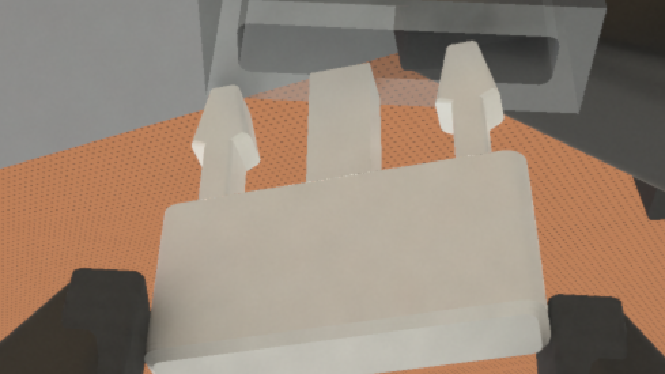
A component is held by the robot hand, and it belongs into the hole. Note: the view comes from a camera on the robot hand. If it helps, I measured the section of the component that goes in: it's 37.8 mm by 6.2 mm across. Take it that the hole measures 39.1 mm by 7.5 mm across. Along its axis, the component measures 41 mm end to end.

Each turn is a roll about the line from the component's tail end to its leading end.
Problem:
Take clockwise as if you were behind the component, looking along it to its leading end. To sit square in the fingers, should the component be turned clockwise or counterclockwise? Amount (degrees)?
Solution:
clockwise, 15 degrees

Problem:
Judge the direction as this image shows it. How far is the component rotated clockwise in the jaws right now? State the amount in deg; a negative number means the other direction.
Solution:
-15

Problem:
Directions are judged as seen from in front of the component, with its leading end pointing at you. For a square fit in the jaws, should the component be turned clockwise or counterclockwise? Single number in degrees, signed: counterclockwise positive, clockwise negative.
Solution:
15

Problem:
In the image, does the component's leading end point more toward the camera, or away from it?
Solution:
away
